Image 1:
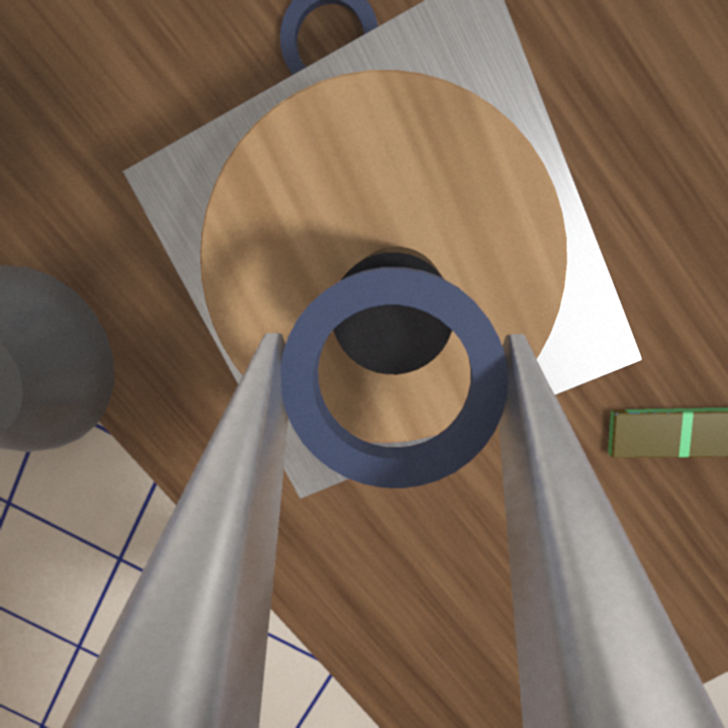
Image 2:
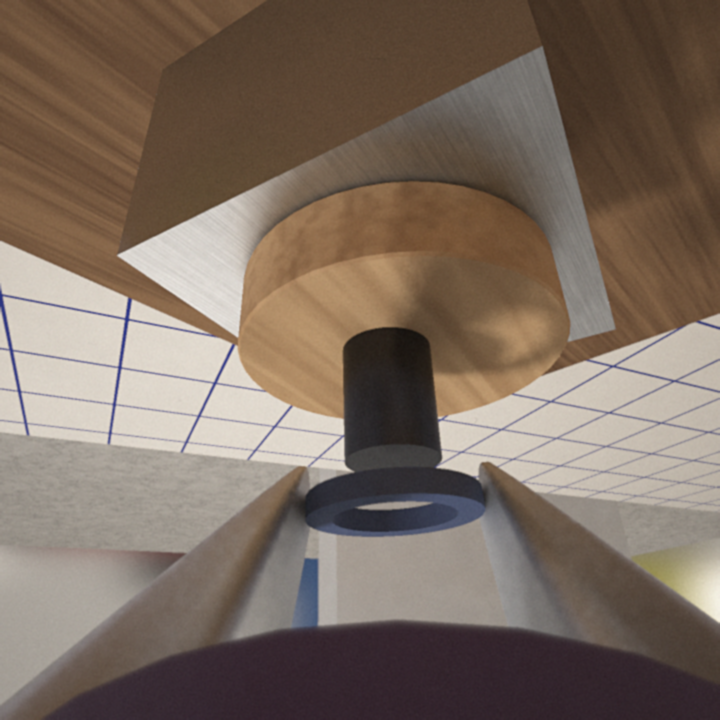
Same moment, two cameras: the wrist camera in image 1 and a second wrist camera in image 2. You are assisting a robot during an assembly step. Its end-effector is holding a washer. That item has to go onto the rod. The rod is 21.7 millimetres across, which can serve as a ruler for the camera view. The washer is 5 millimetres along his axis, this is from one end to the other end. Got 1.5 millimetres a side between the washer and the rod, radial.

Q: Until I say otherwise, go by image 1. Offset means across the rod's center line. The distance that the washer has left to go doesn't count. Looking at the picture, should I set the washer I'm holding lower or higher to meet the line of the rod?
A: higher
